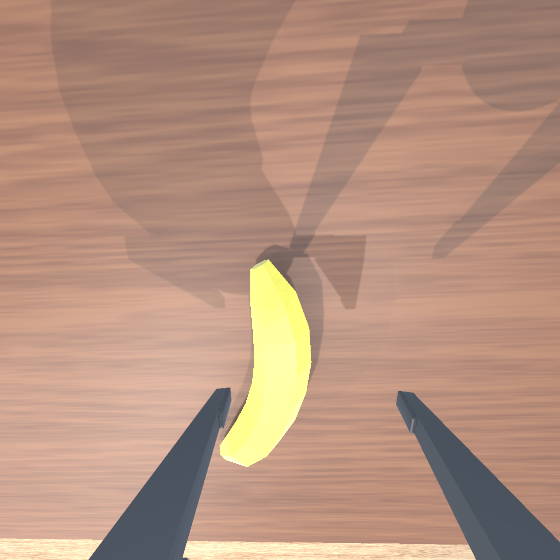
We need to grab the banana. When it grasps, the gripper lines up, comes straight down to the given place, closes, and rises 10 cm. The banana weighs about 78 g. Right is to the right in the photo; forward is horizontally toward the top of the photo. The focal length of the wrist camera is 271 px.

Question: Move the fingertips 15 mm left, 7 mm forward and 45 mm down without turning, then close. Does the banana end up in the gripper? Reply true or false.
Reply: true

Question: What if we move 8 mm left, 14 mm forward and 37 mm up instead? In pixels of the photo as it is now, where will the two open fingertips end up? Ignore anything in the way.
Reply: [175, 445] and [422, 451]

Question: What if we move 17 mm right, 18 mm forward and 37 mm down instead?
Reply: [274, 319] and [407, 321]
